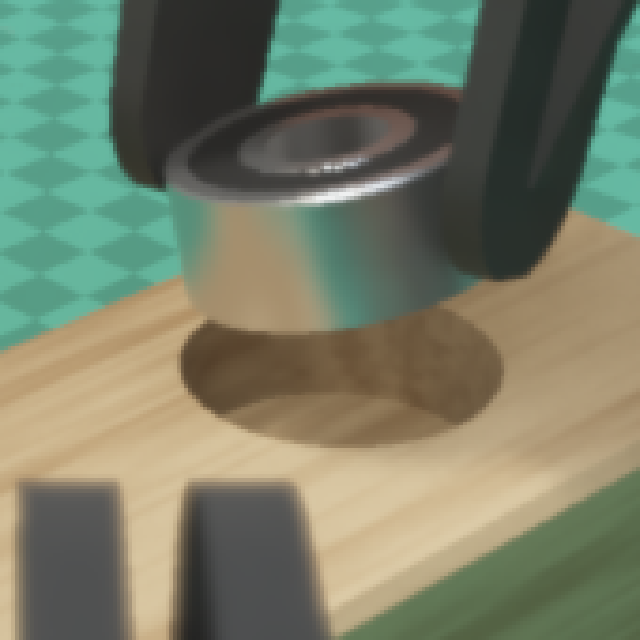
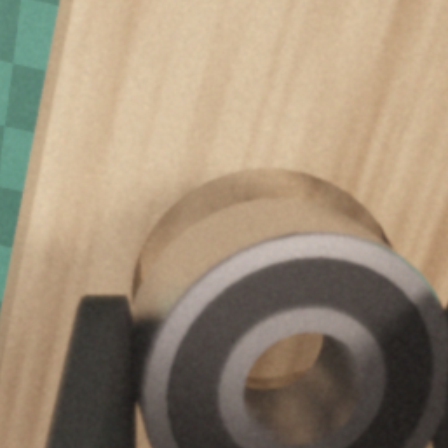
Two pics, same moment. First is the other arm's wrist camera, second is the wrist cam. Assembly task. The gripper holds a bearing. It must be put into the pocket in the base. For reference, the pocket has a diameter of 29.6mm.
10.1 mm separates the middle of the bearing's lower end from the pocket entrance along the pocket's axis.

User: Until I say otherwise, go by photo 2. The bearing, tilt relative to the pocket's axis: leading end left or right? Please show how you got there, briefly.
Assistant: Leading end at (270, 339)
10 mm back along its center line: (297, 380)
If it were straight, that would be at (275, 382)
The difference has a component of 22.9 px right
At about 11.09 px/mm, that's 22.9 / 11.09 = 2.1 mm
Its rear end leans asin(2.1 / 10) = 12° that way, so its leading end points left
Final answer: left
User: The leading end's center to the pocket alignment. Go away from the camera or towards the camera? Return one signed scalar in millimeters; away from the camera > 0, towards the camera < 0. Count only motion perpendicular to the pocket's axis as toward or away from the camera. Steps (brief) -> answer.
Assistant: Photo 2: leading end at (270, 339), pocket at (266, 301)
Photo 1: leading end at (345, 263), pocket at (339, 363)
Let g be the gap along the axis, d the offset away from photo 2's camera, and s the offset to the right in photo 2
s ≈ 0.0 mm
In photo 2 it looks 3.8 mm out along the axis: 0.36 g + 0.93 d = 3.8
In photo 1 it looks 8.9 mm out along the axis: 0.87 g + 0.46 d + 0.18 s = 8.9
Solving: g = 10.1 mm, d = 0.2 mm
Final answer: -0.2
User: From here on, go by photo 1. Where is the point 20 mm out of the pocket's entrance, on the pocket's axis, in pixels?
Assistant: (349, 163)
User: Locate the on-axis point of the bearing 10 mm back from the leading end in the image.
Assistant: (329, 158)
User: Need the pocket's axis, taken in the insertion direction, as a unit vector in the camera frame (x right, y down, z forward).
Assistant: [0.04, 0.82, 0.57]
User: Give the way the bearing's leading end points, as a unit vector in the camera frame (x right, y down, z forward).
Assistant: [0.21, 0.86, 0.46]
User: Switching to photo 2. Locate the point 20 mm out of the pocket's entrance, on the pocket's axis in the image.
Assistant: (274, 379)
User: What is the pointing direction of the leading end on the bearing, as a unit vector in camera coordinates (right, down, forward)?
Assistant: [-0.21, -0.37, 0.91]
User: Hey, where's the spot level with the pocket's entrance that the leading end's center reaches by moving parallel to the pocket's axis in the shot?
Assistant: (266, 303)
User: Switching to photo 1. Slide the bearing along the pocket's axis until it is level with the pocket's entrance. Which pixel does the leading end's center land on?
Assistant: (340, 362)
